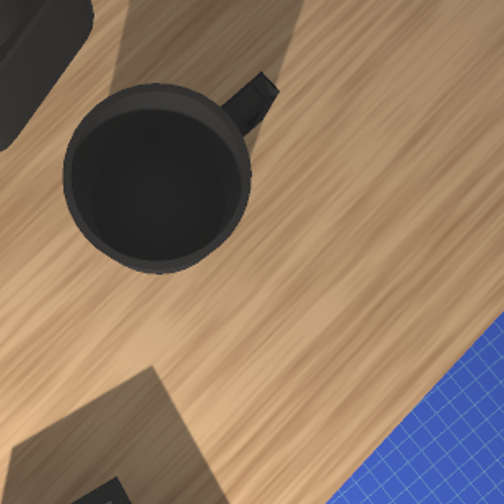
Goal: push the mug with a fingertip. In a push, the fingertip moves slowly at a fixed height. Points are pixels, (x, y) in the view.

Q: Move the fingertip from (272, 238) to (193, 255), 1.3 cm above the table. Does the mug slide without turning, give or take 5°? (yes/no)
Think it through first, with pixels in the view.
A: In the view, it goes mostly left.
The center of mass is at (167, 183). Projected to the push's height, it's at (167, 190).
The push's line passes below the center of mass.
Pushing left, below the center of mass, turns it clockwise.
Answer: no
